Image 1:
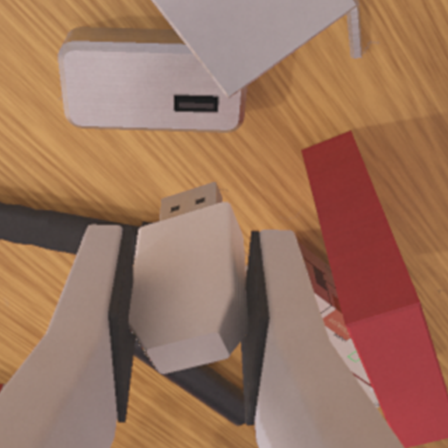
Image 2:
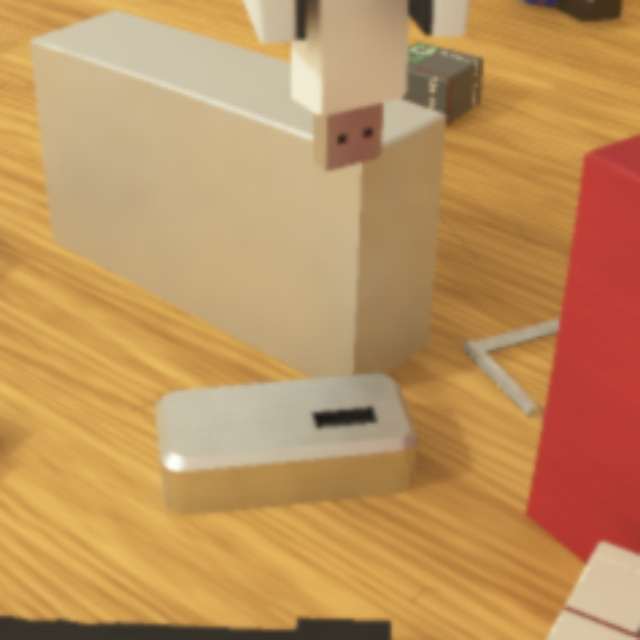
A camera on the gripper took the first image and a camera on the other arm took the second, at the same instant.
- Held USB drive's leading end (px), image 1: [192, 198]
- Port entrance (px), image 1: [196, 103]
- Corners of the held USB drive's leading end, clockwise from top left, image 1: [160, 198], [215, 180], [223, 198], [169, 215]
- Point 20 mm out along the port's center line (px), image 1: [195, 137]
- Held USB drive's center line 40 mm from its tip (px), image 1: [188, 338]
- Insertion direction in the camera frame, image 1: [0.01, -0.65, 0.76]
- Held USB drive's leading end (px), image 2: [347, 160]
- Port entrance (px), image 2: [345, 417]
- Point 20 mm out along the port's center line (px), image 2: [348, 334]
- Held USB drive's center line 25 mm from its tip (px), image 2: [350, 27]
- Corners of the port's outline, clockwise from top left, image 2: [311, 412], [373, 407], [378, 422], [316, 428]
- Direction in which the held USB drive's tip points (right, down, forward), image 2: [0.02, 0.79, 0.61]
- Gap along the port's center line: 55 mm
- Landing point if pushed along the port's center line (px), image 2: [338, 405]
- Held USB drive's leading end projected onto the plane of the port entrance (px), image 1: [194, 89]
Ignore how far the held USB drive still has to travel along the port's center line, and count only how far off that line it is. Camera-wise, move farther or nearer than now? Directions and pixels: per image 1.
Farther
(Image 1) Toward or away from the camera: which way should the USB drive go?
Away from the camera
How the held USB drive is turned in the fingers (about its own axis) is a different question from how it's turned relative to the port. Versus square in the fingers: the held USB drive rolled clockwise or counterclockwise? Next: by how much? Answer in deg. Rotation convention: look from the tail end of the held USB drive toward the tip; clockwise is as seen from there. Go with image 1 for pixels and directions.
Counterclockwise, 22°
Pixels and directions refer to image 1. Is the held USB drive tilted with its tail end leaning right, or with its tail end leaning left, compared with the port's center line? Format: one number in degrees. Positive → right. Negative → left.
0
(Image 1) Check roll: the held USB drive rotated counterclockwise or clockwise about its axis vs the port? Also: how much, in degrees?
Counterclockwise, 22°
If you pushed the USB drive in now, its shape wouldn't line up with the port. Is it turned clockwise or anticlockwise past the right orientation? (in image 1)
It's turned anticlockwise past it.
